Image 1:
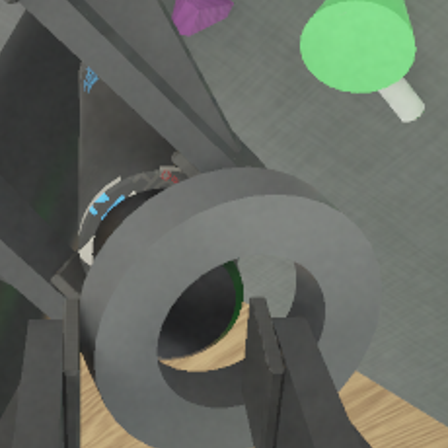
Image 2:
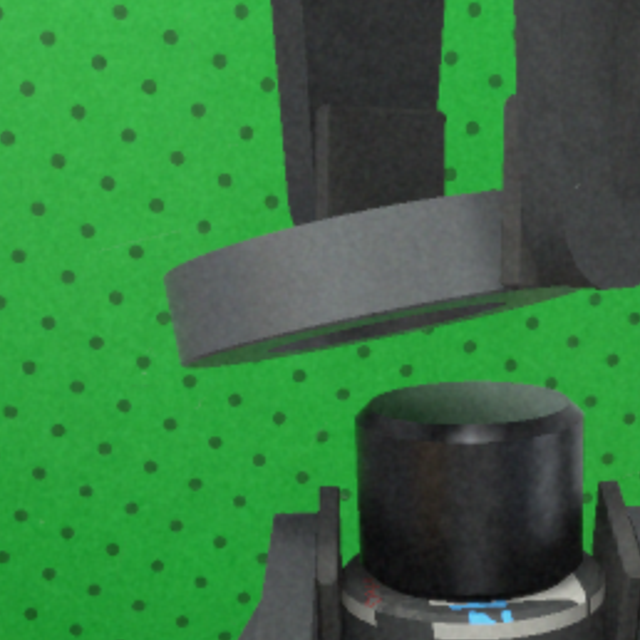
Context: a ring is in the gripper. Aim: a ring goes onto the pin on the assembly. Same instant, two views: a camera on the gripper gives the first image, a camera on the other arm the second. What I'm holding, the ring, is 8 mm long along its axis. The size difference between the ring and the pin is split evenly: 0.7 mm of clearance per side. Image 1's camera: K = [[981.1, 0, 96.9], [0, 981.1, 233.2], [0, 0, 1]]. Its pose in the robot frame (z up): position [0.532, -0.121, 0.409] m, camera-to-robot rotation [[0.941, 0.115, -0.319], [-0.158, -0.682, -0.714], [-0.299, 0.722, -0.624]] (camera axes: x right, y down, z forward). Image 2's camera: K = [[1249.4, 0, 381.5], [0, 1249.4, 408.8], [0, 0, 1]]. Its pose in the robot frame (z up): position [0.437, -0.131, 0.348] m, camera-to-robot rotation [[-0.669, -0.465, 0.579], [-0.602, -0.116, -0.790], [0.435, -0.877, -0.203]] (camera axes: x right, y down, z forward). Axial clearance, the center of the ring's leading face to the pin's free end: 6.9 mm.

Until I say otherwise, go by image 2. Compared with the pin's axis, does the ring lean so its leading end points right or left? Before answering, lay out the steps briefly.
Leading end at (386, 327)
10 mm back along its center line: (365, 221)
If it were straight, that would be at (383, 218)
The difference has a component of 19.2 px left
At about 10.98 px/mm, that's 19.2 / 10.98 = 1.7 mm
Its tail end leans asin(1.7 / 10) = 10° that way, so its leading end points right
Answer: Right

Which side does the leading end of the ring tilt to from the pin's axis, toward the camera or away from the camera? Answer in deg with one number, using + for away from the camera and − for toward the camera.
-12

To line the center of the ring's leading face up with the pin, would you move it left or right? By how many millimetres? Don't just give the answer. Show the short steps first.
Leading end at (386, 327), pin at (468, 401)
Gap along the axis ≈ 6.9 mm
Pushed straight on, it lands at (389, 401)
Its miss has a component of 78.9 px left
Scale that way ≈ 10.79 px/mm
Offset = 78.9 / 10.79 = 7.3 mm
Answer: Right, 7.3 mm

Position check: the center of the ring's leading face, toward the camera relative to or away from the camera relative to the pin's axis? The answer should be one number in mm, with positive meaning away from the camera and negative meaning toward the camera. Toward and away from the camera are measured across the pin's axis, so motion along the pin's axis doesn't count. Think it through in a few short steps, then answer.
Image 2: leading end at (386, 327), pin at (468, 401)
Image 1: leading end at (217, 300), pin at (169, 303)
Let g be the gap along the axis, d the offset away from image 2's camera, and s the offset to the right in image 2
s ≈ -7.3 mm
In image 2 it looks 6.9 mm out along the axis: 0.98 g + 0.21 d + 0.01 s = 6.9
In image 1 it looks 6.3 mm across the axis (right is positive): 0.61 d - 0.79 s = 6.3
Solving: g = 6.9 mm, d = 0.9 mm
Answer: 0.9

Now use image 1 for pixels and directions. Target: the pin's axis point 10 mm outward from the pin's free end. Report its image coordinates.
(175, 344)

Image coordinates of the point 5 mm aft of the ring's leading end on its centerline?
(232, 320)

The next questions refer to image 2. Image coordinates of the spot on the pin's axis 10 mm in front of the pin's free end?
(466, 293)

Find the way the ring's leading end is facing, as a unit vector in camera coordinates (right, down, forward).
[0.20, 0.98, 0.01]

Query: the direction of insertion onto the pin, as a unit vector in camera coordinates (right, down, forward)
[0.03, 0.98, 0.22]

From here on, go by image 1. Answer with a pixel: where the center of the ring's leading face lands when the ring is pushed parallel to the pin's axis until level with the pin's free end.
(211, 273)
